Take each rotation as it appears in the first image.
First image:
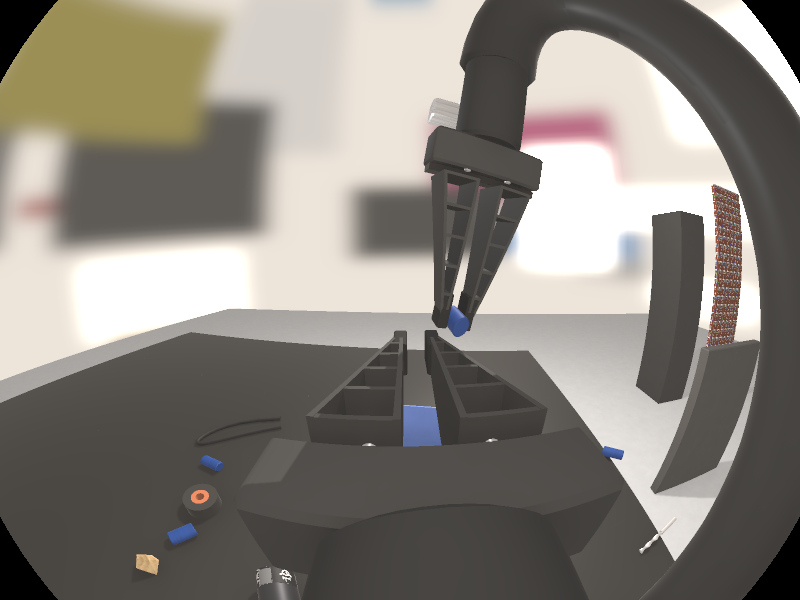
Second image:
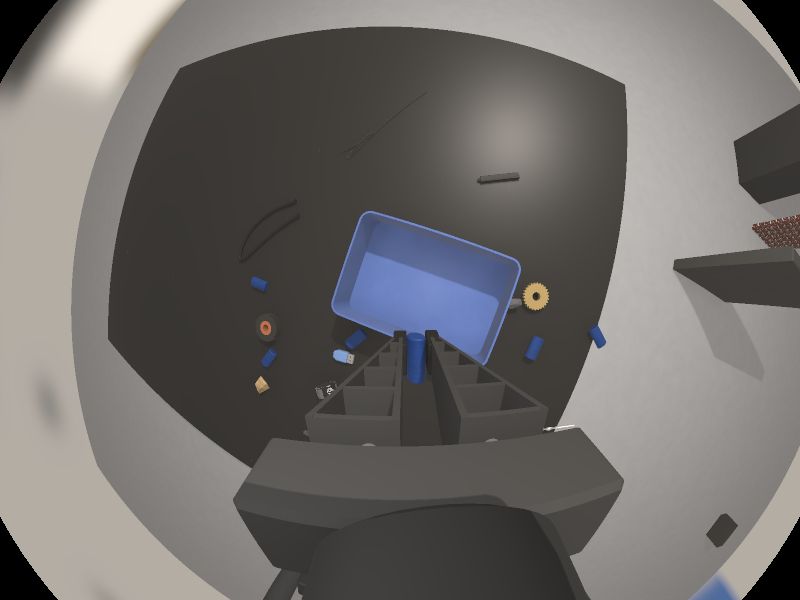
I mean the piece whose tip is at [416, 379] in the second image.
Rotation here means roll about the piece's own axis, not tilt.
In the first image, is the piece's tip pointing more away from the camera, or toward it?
Toward
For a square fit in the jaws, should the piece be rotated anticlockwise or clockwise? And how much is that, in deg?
19° anticlockwise
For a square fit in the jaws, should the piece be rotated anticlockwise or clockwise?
Anticlockwise
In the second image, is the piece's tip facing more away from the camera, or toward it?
Away
